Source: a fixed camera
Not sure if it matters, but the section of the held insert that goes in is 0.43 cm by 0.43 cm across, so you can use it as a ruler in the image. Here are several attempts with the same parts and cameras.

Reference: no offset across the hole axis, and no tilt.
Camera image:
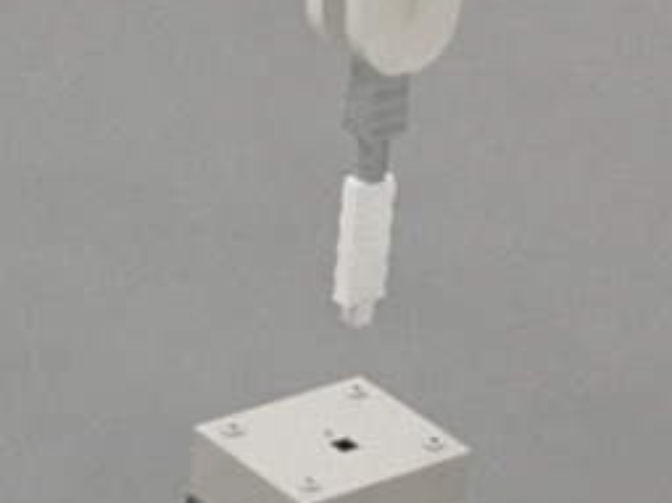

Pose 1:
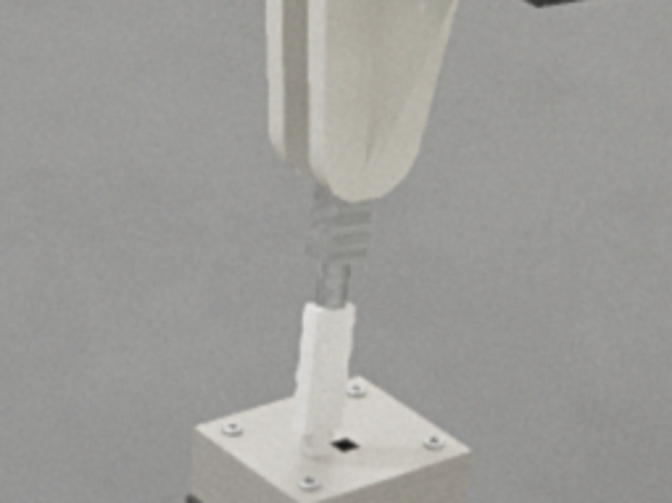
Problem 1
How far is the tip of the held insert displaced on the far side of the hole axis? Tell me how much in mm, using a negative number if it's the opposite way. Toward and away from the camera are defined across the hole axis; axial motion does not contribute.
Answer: -4.8
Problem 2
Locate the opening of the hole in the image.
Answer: [344, 445]
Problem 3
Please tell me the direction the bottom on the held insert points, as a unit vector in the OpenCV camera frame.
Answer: [-0.11, 0.93, 0.34]

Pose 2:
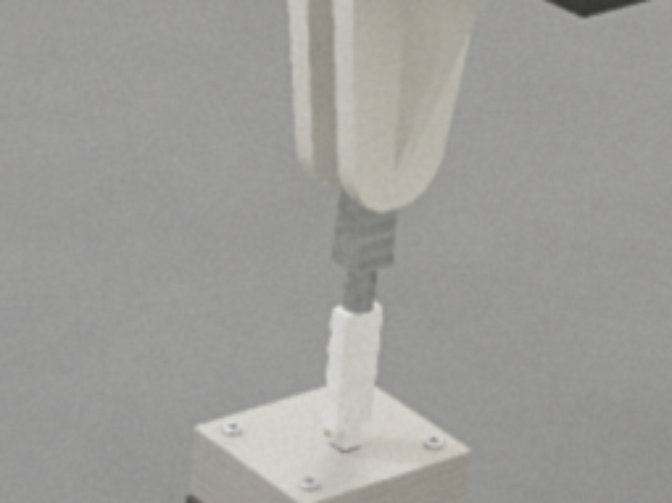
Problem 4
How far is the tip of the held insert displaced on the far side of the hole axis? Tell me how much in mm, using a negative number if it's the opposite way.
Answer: 0.0
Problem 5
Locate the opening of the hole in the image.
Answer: [344, 445]
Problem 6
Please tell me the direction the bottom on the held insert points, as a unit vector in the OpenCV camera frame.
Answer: [-0.09, 0.88, 0.47]

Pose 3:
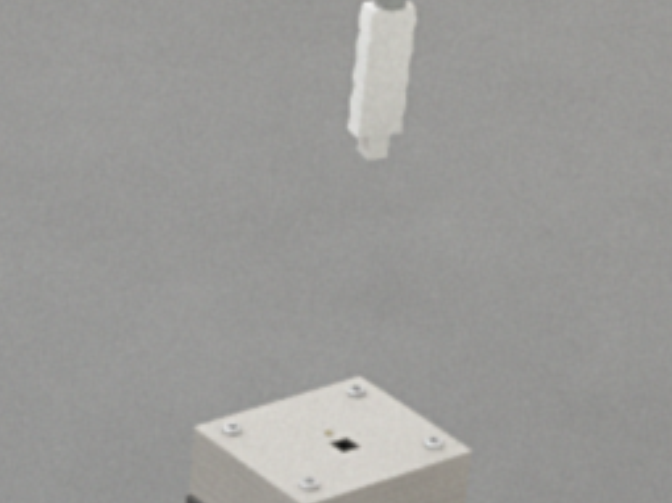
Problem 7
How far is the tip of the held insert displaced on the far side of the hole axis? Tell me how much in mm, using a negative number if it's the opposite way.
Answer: -2.1
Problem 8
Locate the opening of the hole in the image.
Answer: [344, 445]
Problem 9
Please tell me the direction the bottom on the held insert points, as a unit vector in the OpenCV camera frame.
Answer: [-0.11, 0.86, 0.49]

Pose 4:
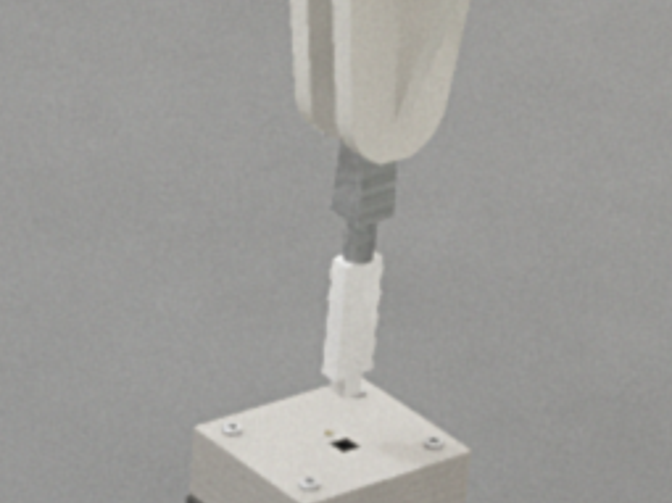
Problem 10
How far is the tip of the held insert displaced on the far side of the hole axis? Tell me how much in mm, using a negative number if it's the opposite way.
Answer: 0.8
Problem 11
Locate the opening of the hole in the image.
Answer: [344, 445]
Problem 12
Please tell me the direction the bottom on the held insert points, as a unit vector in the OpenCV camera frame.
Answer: [-0.09, 0.85, 0.52]

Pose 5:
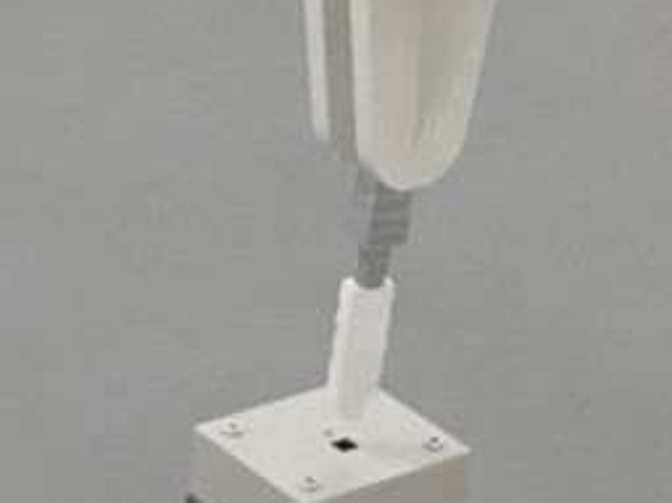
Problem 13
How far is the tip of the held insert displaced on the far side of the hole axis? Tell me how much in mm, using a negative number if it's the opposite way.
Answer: 0.1
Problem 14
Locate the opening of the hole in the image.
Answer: [344, 445]
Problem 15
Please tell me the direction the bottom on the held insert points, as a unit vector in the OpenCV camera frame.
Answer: [-0.14, 0.85, 0.51]

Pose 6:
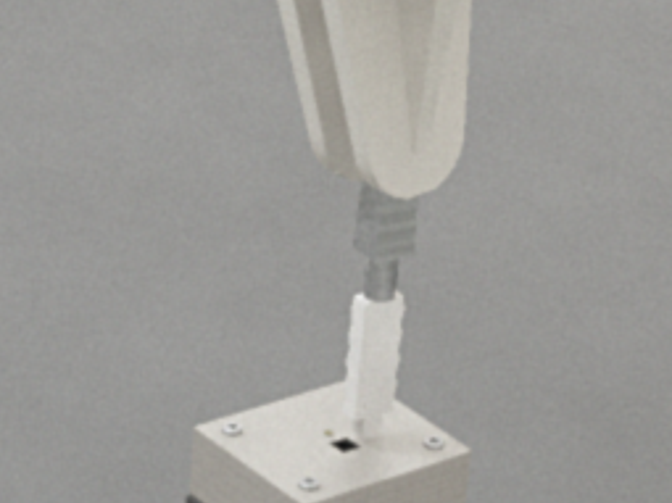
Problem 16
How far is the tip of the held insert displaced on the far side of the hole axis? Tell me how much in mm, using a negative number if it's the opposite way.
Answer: 3.3
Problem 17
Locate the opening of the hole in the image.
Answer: [344, 445]
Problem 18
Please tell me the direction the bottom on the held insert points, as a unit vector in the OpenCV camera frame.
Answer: [-0.09, 0.88, 0.47]

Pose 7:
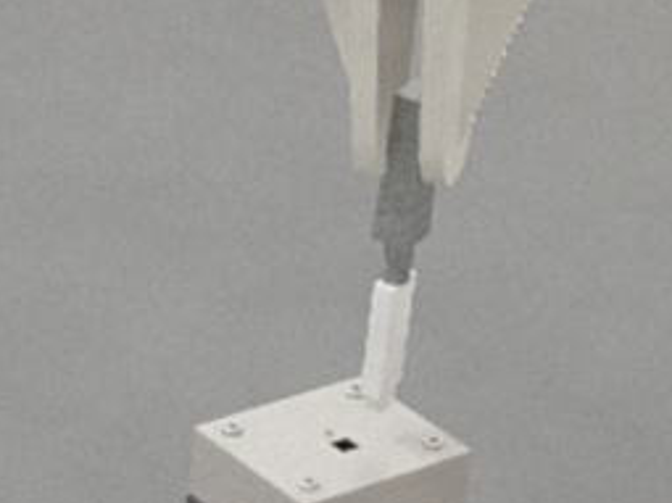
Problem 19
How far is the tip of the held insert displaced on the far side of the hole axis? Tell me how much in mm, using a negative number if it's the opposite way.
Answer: 4.5
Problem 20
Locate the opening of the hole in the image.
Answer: [344, 445]
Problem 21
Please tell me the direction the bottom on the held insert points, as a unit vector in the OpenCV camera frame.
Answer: [-0.11, 0.81, 0.57]
